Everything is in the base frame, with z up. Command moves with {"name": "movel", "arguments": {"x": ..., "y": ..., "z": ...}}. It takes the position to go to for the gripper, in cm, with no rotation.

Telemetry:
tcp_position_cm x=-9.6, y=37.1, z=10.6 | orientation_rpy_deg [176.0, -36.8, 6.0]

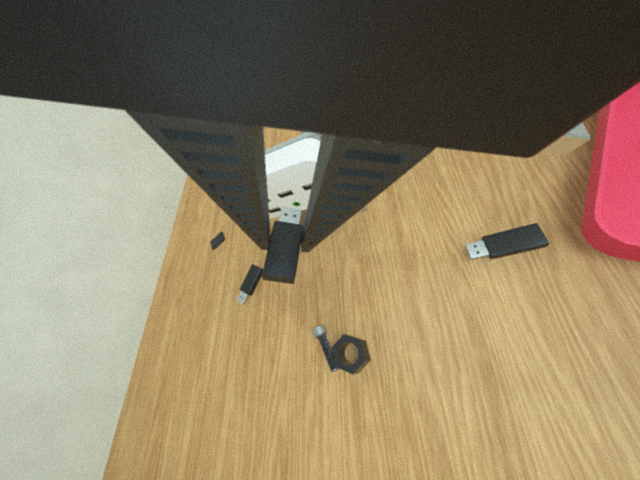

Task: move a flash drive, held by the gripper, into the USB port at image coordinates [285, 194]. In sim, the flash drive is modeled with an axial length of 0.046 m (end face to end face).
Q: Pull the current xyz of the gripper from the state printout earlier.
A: x=-9.6, y=37.1, z=10.6
